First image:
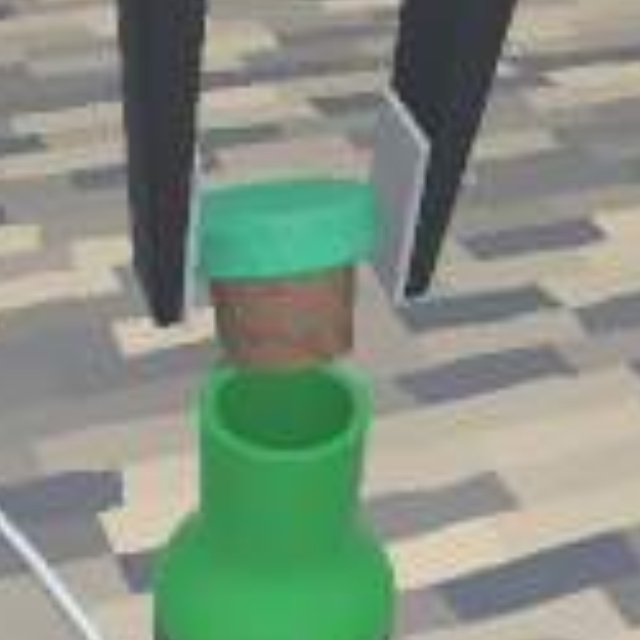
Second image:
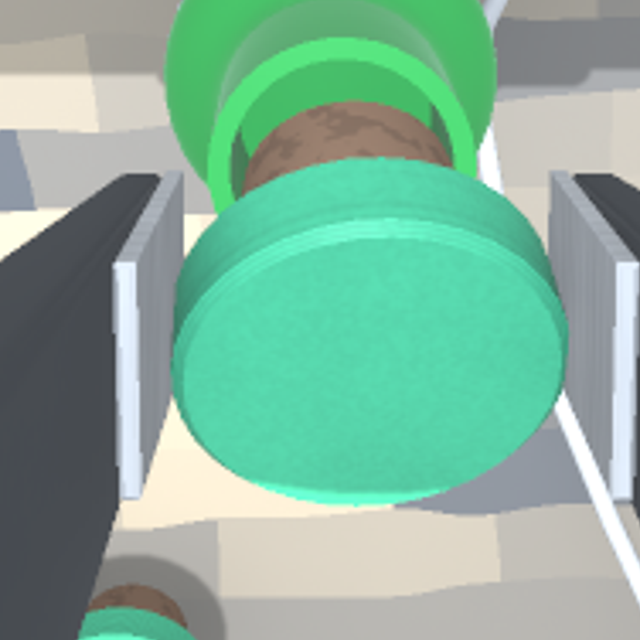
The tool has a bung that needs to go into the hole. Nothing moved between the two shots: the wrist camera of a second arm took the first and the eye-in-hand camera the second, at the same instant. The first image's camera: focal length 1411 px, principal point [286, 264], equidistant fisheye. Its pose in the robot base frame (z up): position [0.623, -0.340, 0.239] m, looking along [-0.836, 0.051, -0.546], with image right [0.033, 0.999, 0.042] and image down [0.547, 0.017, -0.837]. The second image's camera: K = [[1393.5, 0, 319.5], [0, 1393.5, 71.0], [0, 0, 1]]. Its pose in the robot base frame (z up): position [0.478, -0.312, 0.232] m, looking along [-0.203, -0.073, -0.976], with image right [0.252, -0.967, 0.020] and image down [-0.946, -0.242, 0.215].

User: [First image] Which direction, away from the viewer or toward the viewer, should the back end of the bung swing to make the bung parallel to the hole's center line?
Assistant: toward
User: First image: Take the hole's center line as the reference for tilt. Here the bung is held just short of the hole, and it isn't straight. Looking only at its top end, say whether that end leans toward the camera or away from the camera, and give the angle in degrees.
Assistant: Away from the camera, 19.8°
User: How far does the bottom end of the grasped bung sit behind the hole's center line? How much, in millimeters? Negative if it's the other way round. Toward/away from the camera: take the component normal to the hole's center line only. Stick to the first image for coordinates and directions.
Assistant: -2
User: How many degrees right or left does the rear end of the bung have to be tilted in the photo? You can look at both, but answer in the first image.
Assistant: 9.2° right.
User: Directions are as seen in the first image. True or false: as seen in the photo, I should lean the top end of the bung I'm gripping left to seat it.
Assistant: False
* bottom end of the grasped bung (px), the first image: [290, 352]
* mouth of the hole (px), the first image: [284, 405]
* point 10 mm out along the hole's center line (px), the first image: [287, 357]
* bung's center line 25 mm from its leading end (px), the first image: [273, 200]
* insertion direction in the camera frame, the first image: [-0.04, 0.84, 0.55]
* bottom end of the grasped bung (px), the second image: [348, 186]
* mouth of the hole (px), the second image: [342, 169]
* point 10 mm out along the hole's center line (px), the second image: [345, 198]
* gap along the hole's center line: 12 mm
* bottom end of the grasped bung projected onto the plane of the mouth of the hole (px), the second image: [343, 151]
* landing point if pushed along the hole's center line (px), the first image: [287, 412]
